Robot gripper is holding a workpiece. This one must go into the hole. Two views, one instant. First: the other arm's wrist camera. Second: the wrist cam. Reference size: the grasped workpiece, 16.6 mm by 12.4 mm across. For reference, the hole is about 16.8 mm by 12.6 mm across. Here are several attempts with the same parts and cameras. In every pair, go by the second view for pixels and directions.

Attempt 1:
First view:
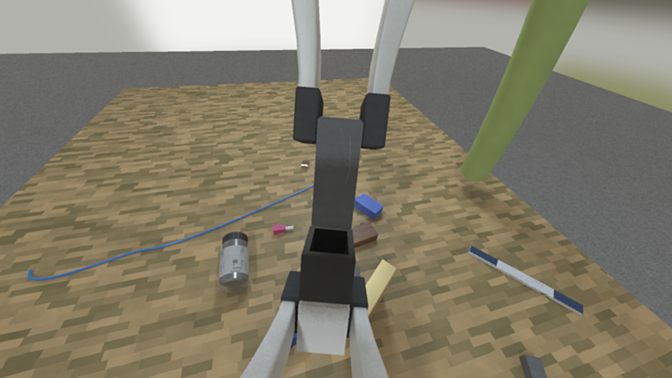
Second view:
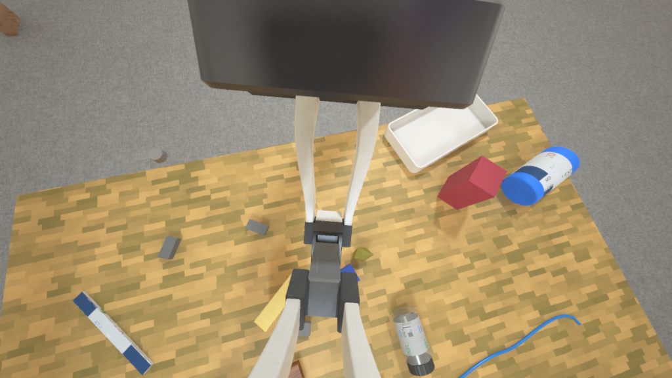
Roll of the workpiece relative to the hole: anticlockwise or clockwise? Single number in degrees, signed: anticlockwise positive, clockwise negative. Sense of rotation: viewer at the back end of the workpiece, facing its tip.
0.0
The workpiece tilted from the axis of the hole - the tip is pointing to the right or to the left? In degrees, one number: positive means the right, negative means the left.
0.0
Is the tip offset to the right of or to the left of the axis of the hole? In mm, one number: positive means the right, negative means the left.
0.0
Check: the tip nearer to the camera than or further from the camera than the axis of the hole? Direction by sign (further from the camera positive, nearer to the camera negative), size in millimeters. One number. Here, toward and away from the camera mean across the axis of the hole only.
0.0
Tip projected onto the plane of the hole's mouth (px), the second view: (326, 249)
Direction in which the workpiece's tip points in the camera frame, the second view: [0.00, -0.20, 0.98]

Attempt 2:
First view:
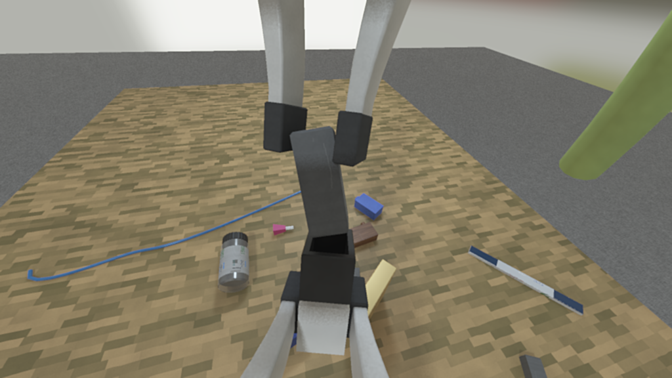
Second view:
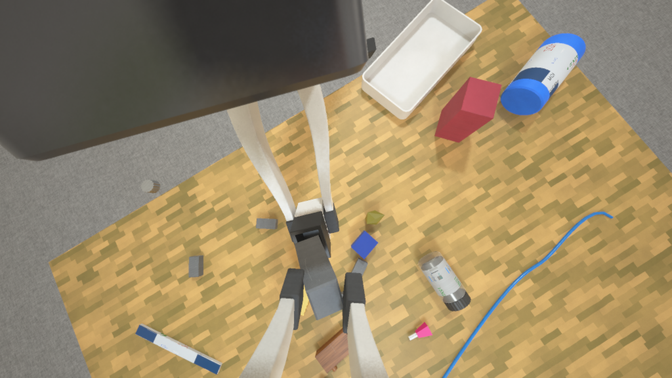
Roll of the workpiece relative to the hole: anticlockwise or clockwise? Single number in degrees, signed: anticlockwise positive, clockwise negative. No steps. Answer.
-1.0
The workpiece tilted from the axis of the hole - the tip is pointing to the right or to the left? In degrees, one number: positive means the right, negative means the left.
-15.0
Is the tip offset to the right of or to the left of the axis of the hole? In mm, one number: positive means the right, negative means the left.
0.1
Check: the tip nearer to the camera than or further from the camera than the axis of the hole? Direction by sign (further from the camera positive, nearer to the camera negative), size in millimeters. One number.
0.0
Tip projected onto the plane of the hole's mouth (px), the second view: (311, 245)
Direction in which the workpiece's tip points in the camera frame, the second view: [-0.30, -0.34, 0.89]

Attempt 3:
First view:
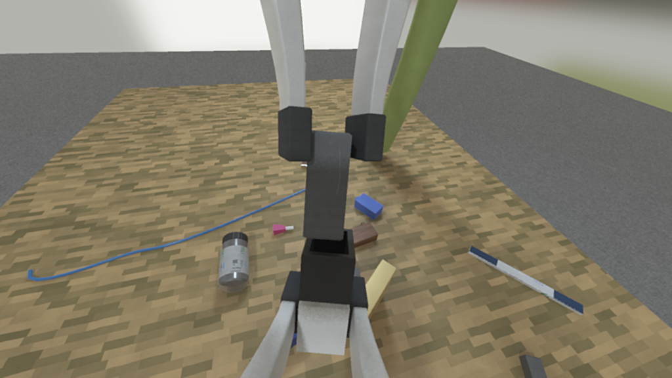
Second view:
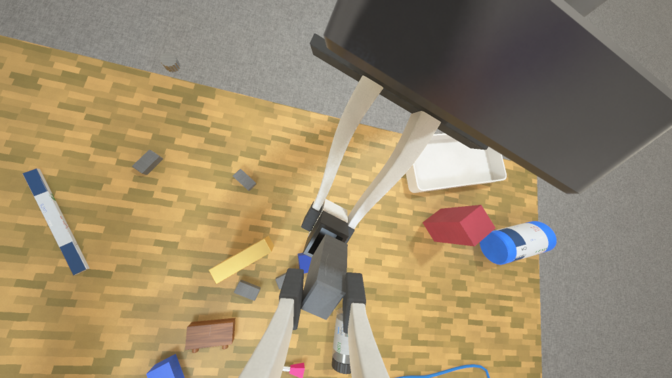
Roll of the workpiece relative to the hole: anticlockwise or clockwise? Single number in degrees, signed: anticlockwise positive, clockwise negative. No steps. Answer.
0.7
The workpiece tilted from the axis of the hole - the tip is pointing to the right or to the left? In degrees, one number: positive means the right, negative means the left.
1.6
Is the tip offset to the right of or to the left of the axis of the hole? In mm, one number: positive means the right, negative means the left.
2.5
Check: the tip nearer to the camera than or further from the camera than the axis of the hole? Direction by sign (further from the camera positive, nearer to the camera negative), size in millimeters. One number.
0.2
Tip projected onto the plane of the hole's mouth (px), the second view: (329, 246)
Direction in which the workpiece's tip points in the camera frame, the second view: [0.07, -0.36, 0.93]

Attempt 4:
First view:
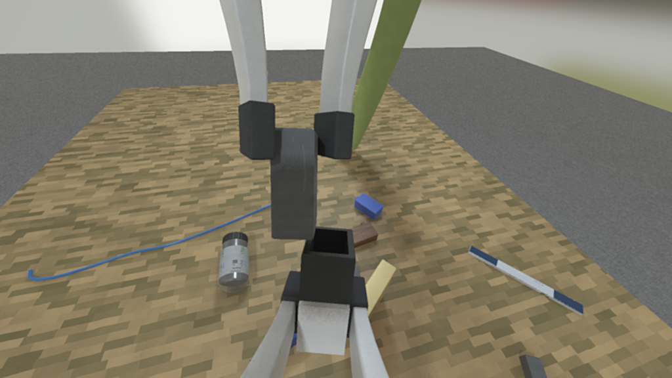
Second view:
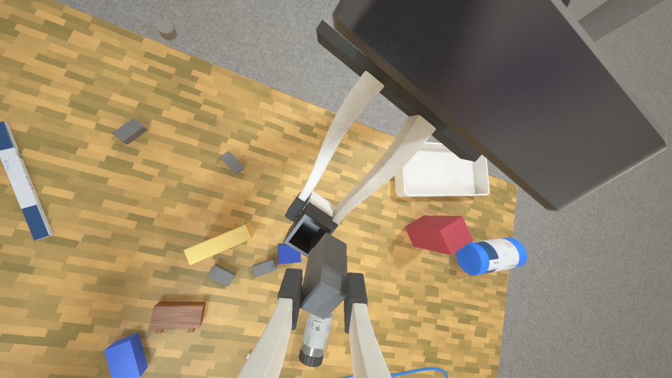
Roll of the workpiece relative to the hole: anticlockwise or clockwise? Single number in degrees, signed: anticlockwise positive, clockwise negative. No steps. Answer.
2.1
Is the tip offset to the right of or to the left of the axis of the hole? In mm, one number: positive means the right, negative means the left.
11.6
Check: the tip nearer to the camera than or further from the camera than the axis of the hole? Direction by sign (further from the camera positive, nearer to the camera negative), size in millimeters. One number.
2.3
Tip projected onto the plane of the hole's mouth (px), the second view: (327, 244)
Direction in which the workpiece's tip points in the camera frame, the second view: [0.03, -0.41, 0.91]
